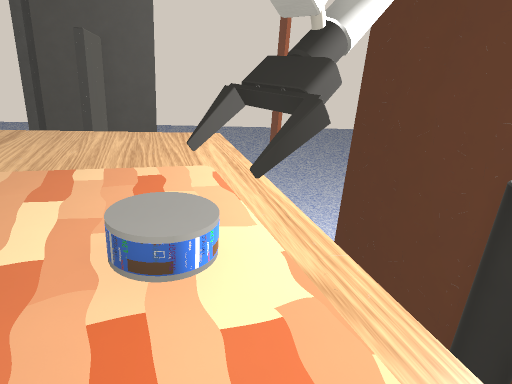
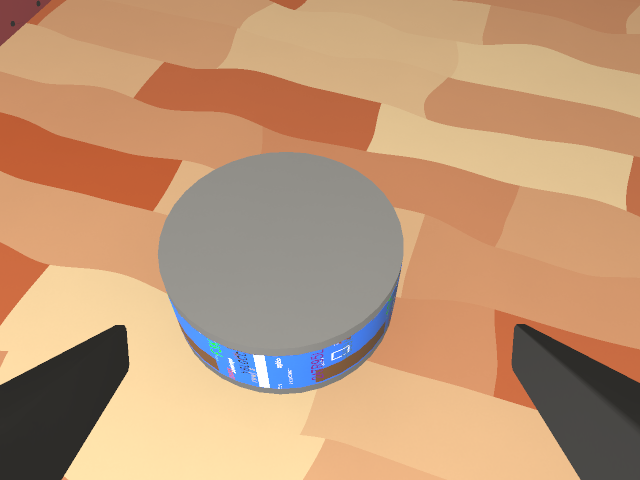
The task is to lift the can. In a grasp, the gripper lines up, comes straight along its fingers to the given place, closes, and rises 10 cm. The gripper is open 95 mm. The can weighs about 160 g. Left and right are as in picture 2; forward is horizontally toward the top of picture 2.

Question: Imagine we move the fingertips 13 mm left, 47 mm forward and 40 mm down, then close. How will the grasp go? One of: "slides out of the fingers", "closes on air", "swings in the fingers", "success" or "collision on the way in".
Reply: success
